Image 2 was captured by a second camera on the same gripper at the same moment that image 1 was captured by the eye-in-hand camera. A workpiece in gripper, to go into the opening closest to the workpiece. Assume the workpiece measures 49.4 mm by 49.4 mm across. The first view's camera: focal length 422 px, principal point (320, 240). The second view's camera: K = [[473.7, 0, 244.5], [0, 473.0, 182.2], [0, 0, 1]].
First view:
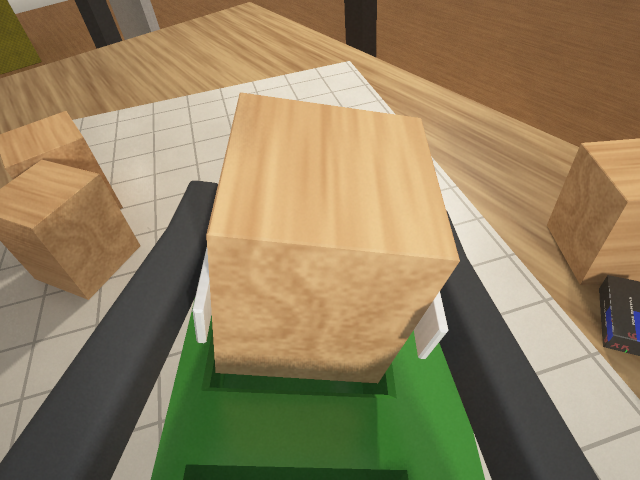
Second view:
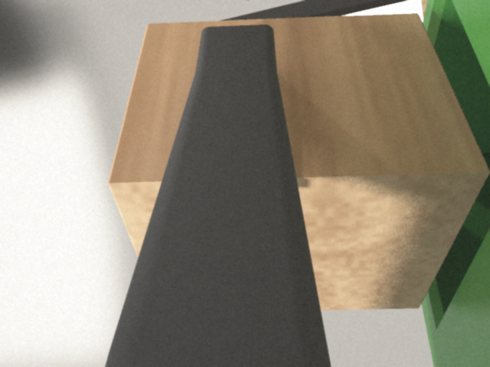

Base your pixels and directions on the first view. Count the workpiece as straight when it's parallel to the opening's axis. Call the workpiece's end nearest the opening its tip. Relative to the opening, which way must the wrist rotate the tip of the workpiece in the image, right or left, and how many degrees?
Right, 3 degrees

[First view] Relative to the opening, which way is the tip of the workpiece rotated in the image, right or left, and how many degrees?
Left, 3 degrees

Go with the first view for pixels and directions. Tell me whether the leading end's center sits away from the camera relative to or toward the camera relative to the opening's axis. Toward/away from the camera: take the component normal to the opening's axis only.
toward

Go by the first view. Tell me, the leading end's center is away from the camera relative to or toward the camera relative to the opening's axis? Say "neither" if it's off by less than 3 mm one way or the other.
neither

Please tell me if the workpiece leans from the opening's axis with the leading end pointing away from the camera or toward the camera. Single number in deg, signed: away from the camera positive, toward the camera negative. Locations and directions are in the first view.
3

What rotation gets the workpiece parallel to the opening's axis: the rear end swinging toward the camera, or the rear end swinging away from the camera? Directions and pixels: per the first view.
away

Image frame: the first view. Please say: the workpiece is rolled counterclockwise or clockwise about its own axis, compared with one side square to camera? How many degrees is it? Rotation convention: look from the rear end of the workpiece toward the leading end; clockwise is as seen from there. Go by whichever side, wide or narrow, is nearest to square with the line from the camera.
counterclockwise, 10°
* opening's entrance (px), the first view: (302, 312)
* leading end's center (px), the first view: (300, 308)
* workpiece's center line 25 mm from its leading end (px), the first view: (311, 264)
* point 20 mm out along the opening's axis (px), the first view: (308, 276)
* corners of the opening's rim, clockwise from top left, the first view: (233, 248), (372, 258), (389, 392), (208, 384)
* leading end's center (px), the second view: (419, 164)
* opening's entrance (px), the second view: (438, 156)
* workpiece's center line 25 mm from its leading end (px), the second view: (313, 167)
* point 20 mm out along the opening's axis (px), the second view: (351, 158)
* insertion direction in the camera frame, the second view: [0.99, -0.01, -0.11]
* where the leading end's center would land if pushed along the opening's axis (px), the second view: (438, 163)
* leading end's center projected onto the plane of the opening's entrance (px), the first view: (299, 315)
